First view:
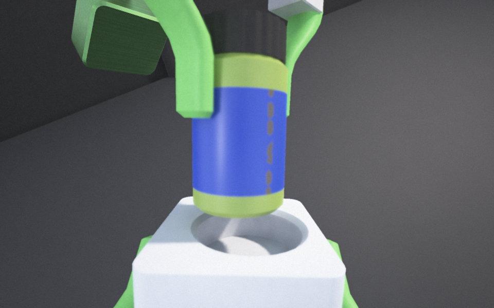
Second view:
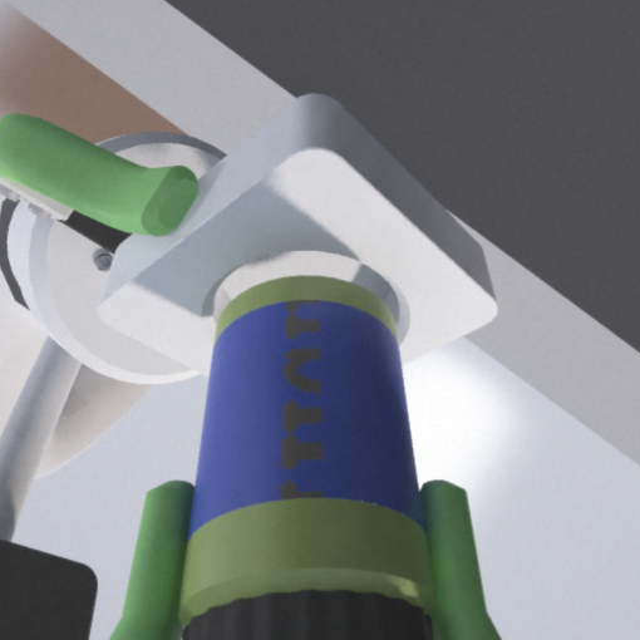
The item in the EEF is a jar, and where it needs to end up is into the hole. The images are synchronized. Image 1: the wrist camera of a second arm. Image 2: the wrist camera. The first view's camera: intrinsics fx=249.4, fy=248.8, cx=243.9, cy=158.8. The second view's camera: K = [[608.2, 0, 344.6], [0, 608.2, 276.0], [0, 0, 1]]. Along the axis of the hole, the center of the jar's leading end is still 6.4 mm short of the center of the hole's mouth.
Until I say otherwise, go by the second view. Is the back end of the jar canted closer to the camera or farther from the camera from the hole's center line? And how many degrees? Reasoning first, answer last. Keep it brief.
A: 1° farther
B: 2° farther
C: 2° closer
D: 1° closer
If it were straight, the jar would be seen about 52° from end-on
It's seen about 50° from end-on
Its back end leans 52 - 50 = 2° closer to the camera, so its leading end points farther from the camera
=> C

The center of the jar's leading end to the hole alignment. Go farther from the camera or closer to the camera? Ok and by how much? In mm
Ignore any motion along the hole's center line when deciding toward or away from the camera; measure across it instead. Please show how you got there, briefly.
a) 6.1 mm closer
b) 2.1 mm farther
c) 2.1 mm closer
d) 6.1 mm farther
The second view: leading end at (306,330), hole at (306,324)
The first view: leading end at (238,204), hole at (249,225)
Let g be the gap along the axis, d the offset away from the second view's camera, and s the offset to the right in the second view
s ≈ 0.0 mm
In the second view it looks 1.2 mm out along the axis: 0.78 g + 0.62 d = 1.2
In the first view it looks 7.5 mm out along the axis: 0.91 g - 0.27 d + 0.3 s = 7.5
Solving: g = 6.4 mm, d = -6.1 mm
=> d
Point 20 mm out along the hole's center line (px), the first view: (251,172)
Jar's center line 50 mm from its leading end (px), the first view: (240,70)
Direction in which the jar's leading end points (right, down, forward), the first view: [-0.01, 0.99, 0.12]
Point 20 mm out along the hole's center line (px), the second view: (304,409)
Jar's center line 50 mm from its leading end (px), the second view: (308,618)
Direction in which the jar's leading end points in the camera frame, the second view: [-0.05, -0.71, 0.71]
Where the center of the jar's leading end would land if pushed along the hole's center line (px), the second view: (307,305)
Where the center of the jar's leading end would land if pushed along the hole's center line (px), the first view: (238,220)
